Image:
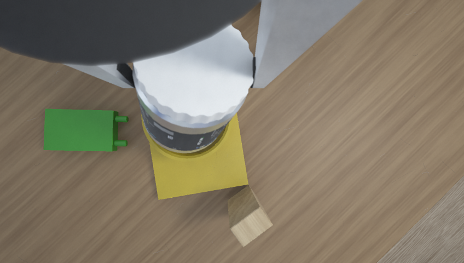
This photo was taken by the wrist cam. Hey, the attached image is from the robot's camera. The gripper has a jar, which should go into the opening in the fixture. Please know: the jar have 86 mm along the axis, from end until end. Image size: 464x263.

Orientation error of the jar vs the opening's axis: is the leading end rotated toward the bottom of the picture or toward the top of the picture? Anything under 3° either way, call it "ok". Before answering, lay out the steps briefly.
Leading end at (184, 114)
50 mm back along its center line: (190, 88)
If it were straight, that would be at (172, 108)
The difference has a component of 20.2 px toward the top of the picture
At about 1.57 px/mm, that's 20.2 / 1.57 = 12.9 mm
Its tail end leans asin(12.9 / 50) = 15° that way, so its leading end points toward the bottom of the picture
=> down
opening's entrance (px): (187, 116)
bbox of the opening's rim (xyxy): [146, 76, 227, 156]
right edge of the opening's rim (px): (227, 116)
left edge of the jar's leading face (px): (145, 111)
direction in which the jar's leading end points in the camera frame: [-0.26, 0.27, 0.93]
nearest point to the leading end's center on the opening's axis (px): (184, 114)
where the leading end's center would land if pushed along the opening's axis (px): (187, 116)
